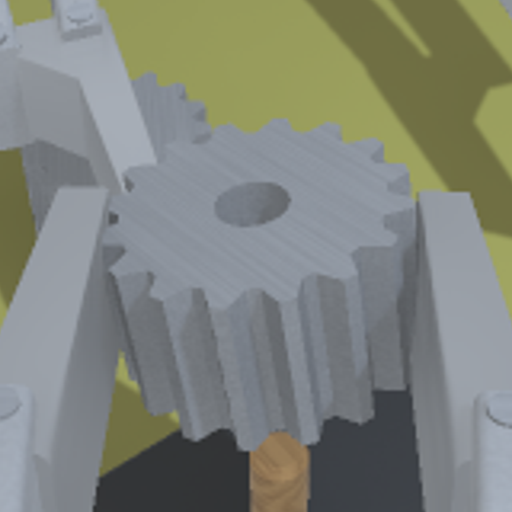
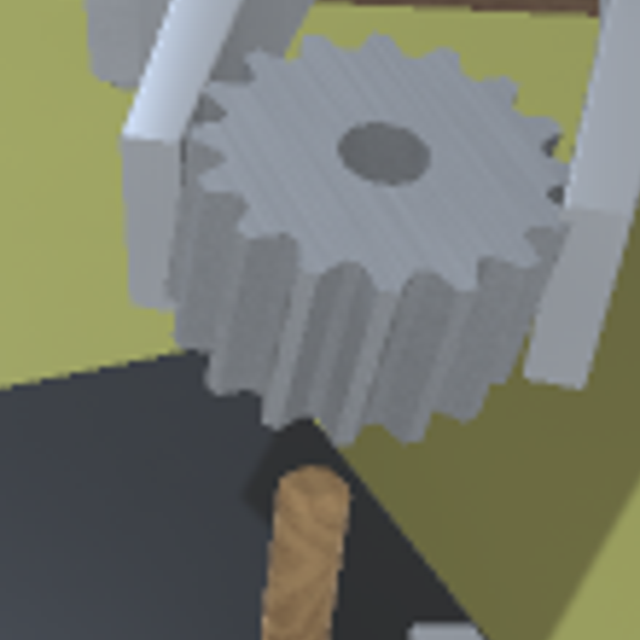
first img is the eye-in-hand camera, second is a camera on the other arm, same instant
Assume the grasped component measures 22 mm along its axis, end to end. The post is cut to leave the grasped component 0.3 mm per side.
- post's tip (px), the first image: (278, 450)
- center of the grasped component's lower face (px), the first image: (275, 342)
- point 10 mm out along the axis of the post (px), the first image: (278, 410)
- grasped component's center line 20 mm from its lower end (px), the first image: (253, 214)
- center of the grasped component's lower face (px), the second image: (340, 310)
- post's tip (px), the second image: (315, 481)
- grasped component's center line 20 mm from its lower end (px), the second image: (381, 165)
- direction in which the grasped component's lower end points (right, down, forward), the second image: [-0.05, 0.59, 0.80]
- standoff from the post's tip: 24.3 mm
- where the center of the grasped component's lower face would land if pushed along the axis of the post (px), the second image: (316, 486)
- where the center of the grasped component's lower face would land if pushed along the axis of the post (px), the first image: (276, 446)

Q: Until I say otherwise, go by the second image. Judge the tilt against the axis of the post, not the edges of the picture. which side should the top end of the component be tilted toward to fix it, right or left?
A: left

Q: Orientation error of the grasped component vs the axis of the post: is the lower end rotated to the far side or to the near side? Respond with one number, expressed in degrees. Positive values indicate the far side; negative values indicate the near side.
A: 12.1

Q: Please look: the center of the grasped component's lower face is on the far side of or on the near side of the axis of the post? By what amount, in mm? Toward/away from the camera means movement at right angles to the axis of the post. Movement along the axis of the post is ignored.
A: near side, 0.8 mm

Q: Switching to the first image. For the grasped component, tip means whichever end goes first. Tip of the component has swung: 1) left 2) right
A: 2

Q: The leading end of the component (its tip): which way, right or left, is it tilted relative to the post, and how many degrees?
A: Right, 6.9°

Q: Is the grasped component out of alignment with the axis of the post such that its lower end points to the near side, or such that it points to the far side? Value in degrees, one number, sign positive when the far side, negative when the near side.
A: -11.4

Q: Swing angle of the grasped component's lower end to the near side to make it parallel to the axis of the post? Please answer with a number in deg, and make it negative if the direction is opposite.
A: -11.4
